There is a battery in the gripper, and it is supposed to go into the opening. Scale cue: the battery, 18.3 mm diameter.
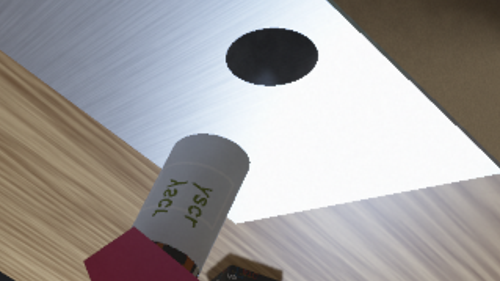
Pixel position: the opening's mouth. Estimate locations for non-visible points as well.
(270, 58)
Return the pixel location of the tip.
(210, 158)
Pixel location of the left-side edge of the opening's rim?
(226, 52)
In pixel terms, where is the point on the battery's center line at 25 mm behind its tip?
(169, 239)
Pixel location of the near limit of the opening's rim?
(282, 28)
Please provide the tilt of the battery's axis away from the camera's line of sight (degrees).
52°
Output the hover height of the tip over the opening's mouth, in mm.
23 mm
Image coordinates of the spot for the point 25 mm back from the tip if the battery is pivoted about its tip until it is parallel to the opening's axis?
(176, 246)
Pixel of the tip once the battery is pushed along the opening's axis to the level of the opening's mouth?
(239, 82)
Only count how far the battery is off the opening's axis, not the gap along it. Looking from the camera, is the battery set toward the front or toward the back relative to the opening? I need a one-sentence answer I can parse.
It is set toward the back.
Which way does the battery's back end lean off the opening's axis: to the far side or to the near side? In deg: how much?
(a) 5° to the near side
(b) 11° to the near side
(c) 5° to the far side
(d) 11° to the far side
a
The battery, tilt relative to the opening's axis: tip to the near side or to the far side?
Far side
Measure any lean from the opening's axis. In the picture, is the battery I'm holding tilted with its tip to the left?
No
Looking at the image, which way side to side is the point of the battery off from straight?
Right
